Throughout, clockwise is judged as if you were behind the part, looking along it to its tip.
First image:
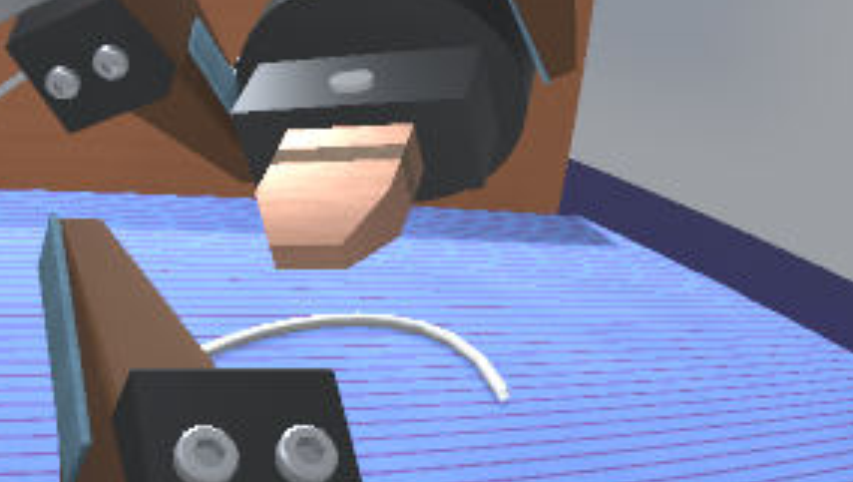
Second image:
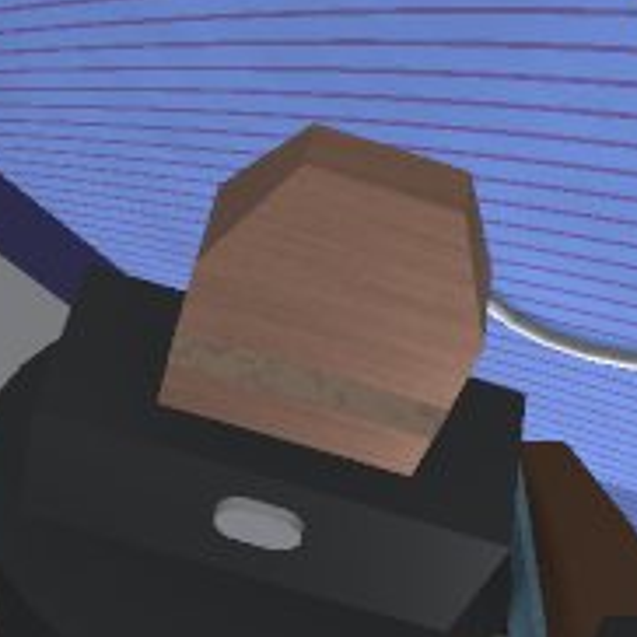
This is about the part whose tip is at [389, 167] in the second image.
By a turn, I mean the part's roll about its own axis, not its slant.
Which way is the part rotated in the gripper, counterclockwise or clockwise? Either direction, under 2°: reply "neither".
counterclockwise
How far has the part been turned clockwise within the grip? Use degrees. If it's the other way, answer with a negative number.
-11
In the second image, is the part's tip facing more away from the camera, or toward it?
toward
